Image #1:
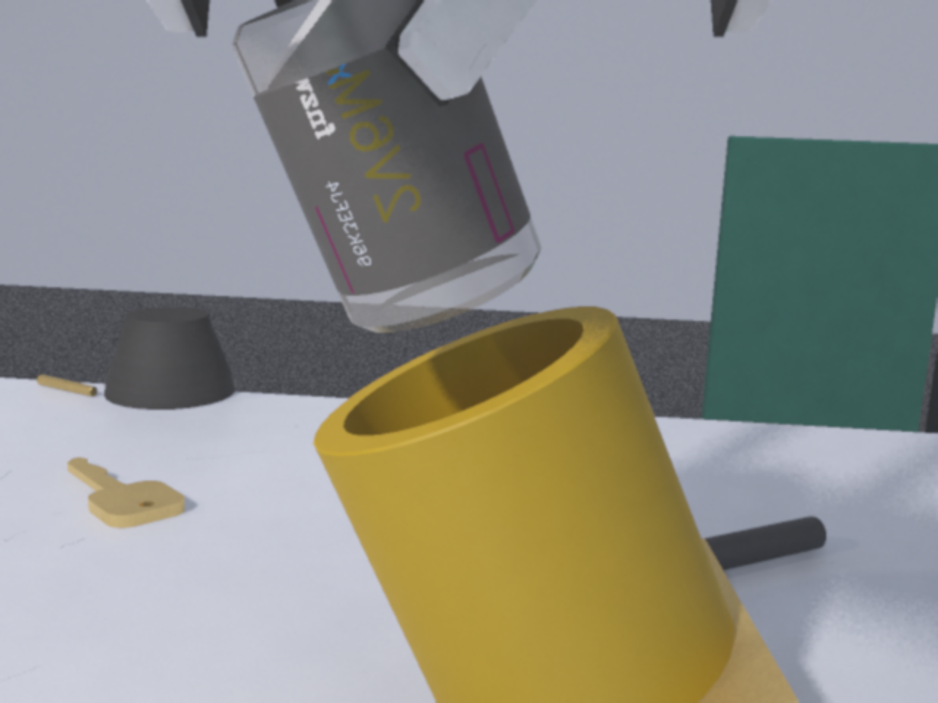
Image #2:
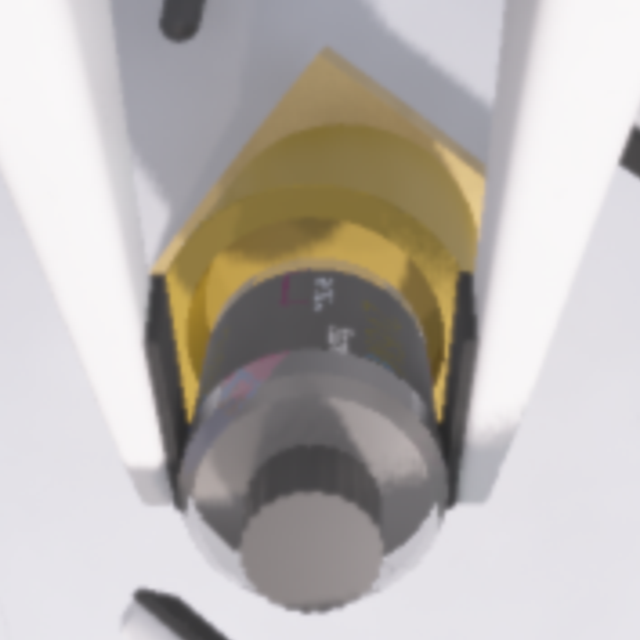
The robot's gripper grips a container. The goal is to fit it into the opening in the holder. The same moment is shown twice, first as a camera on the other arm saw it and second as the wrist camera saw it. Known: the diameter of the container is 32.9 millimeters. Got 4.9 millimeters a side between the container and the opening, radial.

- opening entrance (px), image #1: (462, 373)
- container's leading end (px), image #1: (449, 291)
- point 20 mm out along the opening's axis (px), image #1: (414, 262)
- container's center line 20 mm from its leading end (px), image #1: (403, 175)
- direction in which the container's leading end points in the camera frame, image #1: [0.35, 0.88, 0.33]
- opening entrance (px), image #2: (314, 340)
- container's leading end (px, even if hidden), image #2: (317, 353)
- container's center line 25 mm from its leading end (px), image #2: (315, 421)
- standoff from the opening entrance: 13.4 mm
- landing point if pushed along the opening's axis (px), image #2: (326, 325)
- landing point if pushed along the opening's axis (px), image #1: (480, 365)

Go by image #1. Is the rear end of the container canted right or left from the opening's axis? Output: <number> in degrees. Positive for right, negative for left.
1

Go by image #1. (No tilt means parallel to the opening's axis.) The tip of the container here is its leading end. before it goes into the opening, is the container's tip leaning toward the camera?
no

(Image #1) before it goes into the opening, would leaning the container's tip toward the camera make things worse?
no

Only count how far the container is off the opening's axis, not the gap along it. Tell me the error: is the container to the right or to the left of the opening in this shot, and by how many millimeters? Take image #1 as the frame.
To the right, 3.3 millimeters

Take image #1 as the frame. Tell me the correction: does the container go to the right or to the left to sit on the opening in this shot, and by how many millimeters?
To the left, 3.3 millimeters
